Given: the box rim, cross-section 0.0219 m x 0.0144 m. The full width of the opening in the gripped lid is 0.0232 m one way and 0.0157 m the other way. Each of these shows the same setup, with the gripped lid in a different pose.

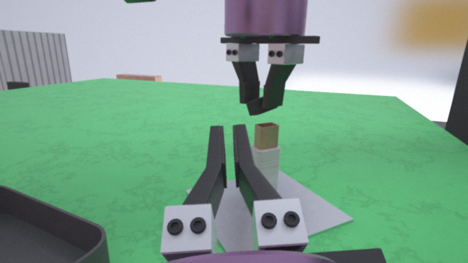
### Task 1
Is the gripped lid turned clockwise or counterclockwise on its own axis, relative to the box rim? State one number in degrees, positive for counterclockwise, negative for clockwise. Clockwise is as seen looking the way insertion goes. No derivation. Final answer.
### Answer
3
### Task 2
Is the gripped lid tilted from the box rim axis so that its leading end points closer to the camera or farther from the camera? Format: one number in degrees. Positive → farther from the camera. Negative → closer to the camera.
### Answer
-5
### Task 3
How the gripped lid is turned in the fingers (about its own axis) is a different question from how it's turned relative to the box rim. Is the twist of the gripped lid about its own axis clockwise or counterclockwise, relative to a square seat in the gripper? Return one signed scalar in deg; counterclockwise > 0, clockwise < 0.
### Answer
-15
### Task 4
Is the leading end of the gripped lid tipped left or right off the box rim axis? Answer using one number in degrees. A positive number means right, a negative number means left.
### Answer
19
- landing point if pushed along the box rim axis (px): (263, 125)
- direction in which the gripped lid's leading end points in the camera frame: [0.29, 0.94, 0.16]

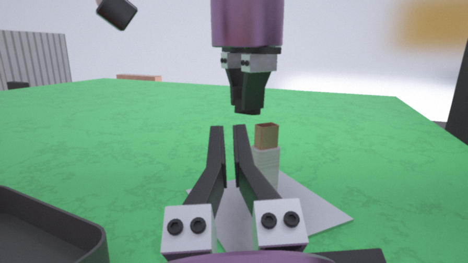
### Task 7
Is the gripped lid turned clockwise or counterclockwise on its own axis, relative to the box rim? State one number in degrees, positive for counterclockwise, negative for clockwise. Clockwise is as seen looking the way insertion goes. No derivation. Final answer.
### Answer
0
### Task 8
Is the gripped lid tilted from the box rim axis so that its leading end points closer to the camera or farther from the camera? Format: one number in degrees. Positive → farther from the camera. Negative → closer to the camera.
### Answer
-20
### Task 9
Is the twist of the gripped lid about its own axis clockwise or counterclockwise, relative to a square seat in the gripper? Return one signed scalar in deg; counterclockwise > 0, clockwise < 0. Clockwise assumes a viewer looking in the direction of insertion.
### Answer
-2
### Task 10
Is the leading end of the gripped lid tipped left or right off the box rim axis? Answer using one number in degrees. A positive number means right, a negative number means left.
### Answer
-2
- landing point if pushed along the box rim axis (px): (247, 117)
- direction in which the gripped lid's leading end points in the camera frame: [-0.08, 1.00, -0.05]

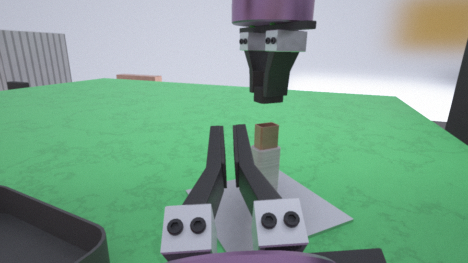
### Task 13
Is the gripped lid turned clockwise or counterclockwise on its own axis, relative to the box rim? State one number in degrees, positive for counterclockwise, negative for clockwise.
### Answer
0
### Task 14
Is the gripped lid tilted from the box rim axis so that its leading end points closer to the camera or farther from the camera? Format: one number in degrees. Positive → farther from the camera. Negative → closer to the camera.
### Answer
0
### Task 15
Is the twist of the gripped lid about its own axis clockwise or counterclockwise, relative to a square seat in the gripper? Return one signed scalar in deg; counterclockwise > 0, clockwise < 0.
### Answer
0
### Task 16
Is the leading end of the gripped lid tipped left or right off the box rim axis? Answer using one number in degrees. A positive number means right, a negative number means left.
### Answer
0
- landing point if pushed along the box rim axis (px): (266, 124)
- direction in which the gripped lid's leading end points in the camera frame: [-0.02, 0.96, 0.29]

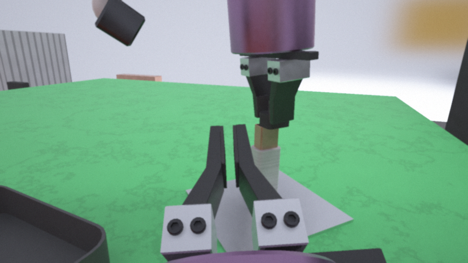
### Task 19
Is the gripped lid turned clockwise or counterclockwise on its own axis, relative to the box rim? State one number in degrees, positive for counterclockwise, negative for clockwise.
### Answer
4
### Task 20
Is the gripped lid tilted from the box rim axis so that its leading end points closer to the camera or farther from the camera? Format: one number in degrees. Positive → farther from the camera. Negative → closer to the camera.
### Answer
0
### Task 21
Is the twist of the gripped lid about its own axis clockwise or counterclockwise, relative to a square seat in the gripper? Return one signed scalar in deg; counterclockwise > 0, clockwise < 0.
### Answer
4
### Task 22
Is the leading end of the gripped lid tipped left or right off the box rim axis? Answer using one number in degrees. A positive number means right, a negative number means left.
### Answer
0
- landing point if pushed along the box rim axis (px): (273, 127)
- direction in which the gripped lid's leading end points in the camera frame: [-0.02, 0.96, 0.29]
